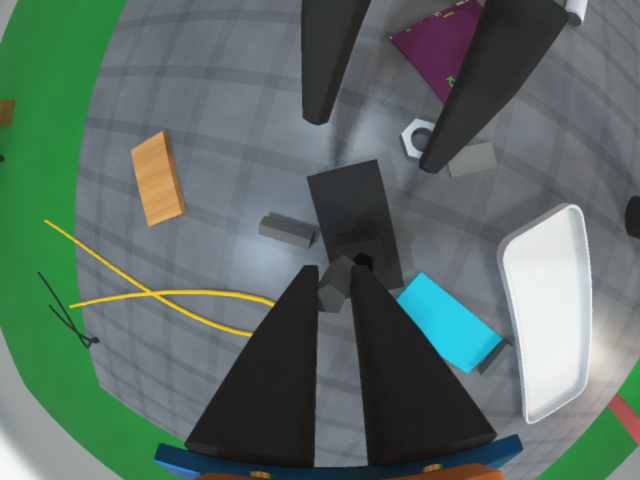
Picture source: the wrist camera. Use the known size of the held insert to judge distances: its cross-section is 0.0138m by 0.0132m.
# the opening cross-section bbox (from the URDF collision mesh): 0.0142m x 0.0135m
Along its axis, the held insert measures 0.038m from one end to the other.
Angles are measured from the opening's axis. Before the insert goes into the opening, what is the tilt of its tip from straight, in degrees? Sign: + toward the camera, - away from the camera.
+2.5°

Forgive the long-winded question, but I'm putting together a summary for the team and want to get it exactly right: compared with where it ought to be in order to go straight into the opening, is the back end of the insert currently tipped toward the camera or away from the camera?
Away

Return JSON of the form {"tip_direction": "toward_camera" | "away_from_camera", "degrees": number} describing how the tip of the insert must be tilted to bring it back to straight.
{"tip_direction": "away_from_camera", "degrees": 2.5}

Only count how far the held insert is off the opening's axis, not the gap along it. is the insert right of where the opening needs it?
no

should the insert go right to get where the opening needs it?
yes

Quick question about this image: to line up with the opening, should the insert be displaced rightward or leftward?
It should be displaced rightward.

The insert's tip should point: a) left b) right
a

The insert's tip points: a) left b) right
b

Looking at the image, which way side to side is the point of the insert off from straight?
Right

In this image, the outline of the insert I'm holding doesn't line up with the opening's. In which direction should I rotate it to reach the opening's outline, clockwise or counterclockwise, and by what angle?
Counterclockwise, 14.7°.

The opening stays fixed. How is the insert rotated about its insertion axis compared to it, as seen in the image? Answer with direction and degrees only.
clockwise 14.7 degrees

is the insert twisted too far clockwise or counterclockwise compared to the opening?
clockwise
